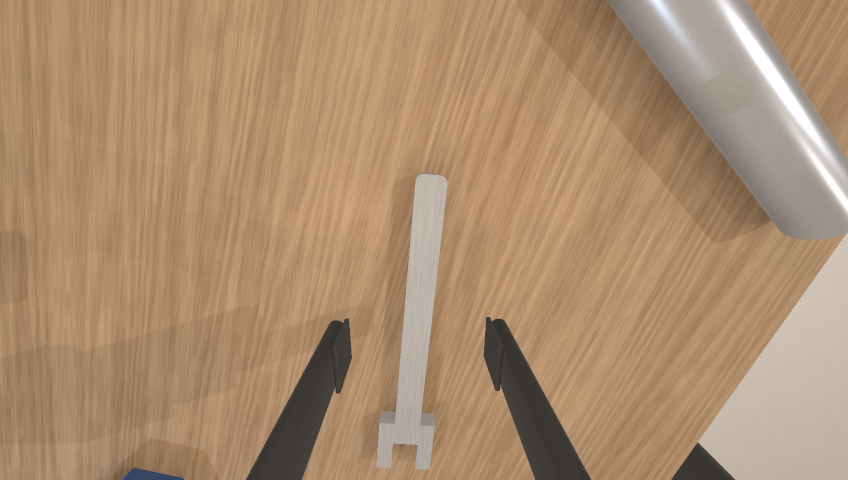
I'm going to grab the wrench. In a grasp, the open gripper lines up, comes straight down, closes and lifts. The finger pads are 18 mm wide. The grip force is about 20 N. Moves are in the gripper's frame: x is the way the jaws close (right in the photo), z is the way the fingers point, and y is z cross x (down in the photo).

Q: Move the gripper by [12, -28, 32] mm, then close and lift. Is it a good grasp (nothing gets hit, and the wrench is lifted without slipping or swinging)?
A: No

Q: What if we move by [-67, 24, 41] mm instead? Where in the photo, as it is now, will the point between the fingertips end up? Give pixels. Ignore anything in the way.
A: [296, 334]

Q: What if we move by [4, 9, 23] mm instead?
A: [426, 325]

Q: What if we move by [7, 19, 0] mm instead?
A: [435, 375]

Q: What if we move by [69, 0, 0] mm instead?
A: [585, 335]

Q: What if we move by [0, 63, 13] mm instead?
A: [418, 430]

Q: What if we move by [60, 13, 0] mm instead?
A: [561, 363]

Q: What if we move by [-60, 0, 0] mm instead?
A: [266, 339]

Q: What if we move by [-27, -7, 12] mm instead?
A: [355, 308]
